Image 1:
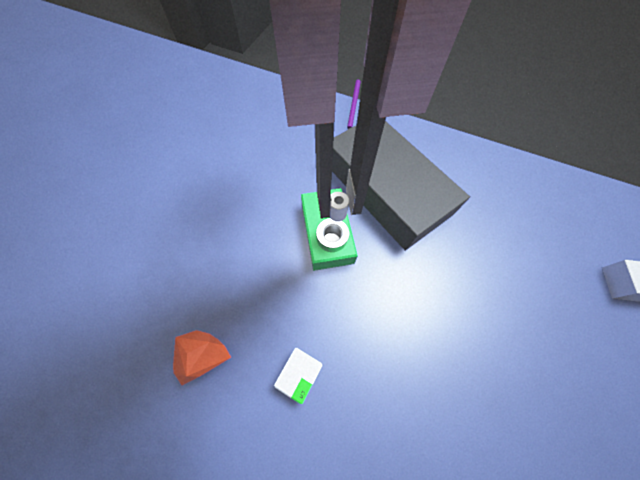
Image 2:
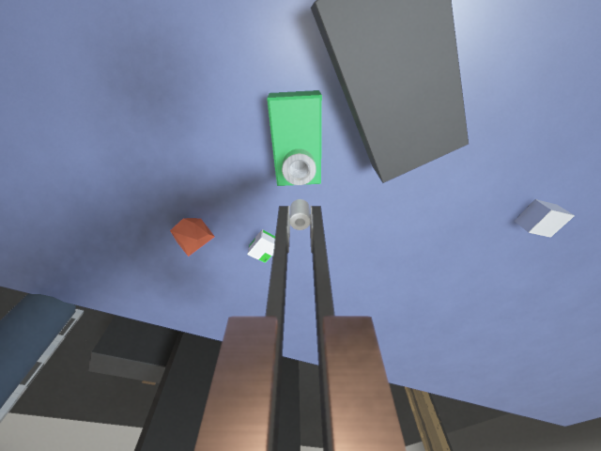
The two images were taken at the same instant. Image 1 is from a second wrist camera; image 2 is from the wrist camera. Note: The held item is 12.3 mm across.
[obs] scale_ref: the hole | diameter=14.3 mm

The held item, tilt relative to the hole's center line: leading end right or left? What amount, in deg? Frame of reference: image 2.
right, 2 degrees

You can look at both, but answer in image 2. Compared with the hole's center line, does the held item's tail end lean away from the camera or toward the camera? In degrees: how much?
0 degrees

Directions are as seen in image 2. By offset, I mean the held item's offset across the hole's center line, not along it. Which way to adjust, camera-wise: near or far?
Near.

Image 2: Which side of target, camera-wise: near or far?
Far.
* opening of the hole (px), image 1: (332, 232)
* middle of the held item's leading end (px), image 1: (337, 213)
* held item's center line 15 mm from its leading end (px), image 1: (338, 201)
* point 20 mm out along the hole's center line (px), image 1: (334, 220)
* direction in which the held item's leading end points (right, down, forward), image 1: [0.01, 0.41, 0.91]
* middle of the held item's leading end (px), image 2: (299, 207)
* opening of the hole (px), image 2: (299, 170)
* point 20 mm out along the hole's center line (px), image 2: (299, 182)
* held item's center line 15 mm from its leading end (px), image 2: (299, 221)
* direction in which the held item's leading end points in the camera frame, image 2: [0.00, -0.61, 0.80]
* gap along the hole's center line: 40.9 mm
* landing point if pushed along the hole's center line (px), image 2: (298, 178)
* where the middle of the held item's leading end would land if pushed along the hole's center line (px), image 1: (333, 240)
